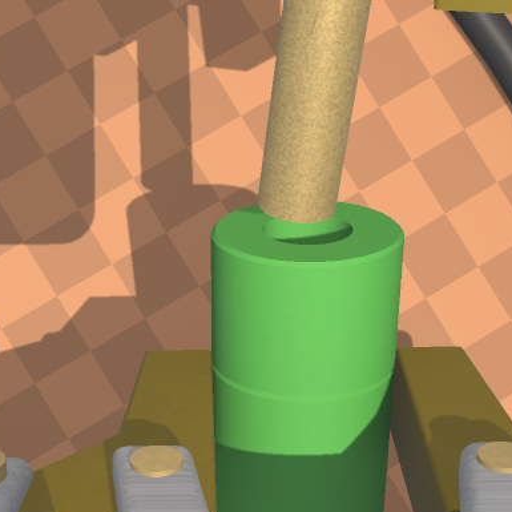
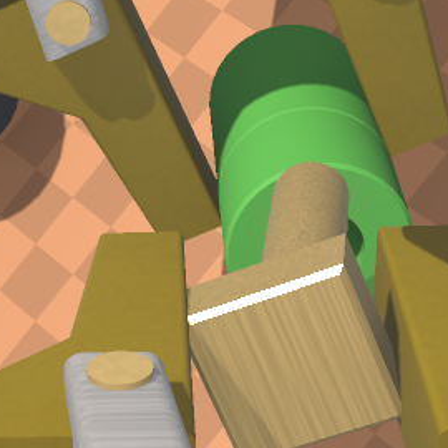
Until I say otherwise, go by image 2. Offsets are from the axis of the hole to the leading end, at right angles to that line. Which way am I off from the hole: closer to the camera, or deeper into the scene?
Closer to the camera.
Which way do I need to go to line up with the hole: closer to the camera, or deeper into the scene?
Deeper into the scene.
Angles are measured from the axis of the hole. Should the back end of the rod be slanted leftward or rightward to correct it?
It should be slanted rightward.
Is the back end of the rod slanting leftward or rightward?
It slants leftward.
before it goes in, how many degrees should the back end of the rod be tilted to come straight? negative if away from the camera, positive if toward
-5°
